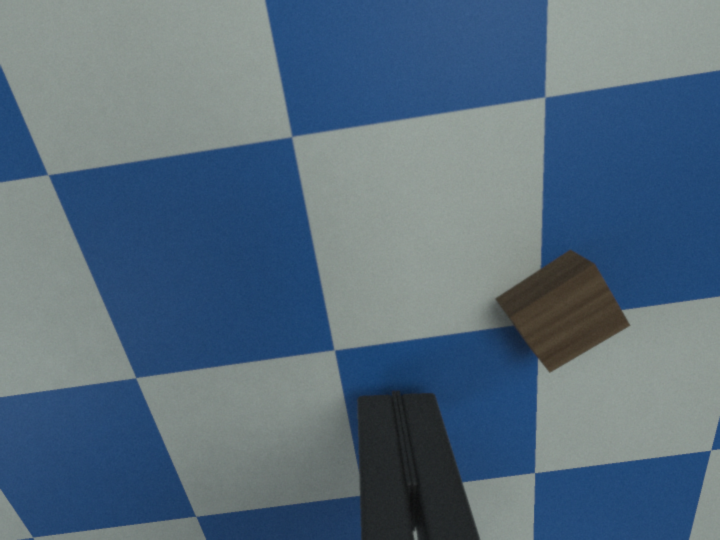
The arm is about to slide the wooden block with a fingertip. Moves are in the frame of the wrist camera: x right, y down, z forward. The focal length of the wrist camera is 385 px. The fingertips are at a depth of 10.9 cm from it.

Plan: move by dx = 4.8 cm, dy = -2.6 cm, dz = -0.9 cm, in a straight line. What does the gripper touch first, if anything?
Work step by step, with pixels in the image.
Path of the gripper's tip: (395, 410) to (585, 321)
Height above the table: 0.4 cm to 0.4 cm
After 2.9 cm, a finger hits the wooden block at (541, 357).
Answer: The wooden block

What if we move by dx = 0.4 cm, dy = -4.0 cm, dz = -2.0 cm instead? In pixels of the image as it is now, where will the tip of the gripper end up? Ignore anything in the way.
(420, 268)
